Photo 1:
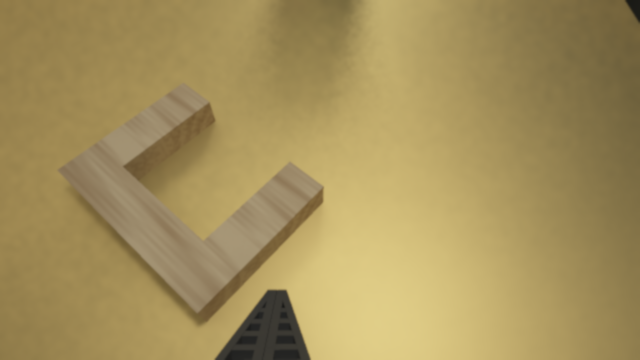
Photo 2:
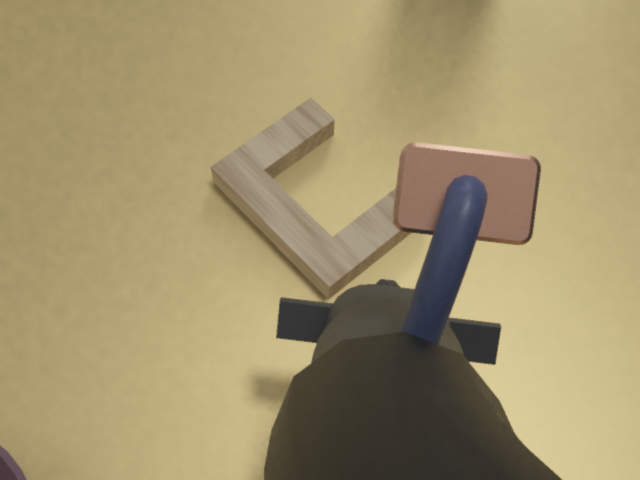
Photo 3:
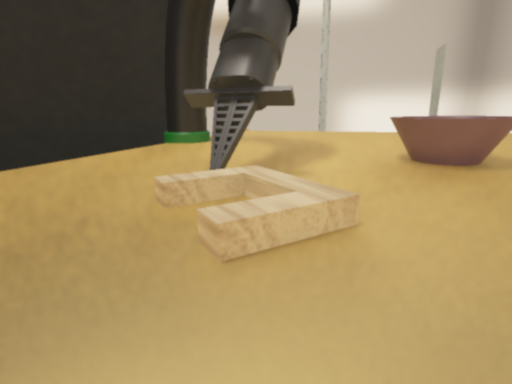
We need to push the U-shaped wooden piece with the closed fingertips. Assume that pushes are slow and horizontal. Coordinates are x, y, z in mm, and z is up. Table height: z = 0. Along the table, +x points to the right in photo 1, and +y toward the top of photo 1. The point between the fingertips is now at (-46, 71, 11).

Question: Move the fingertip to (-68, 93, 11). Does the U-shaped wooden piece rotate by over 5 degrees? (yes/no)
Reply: no
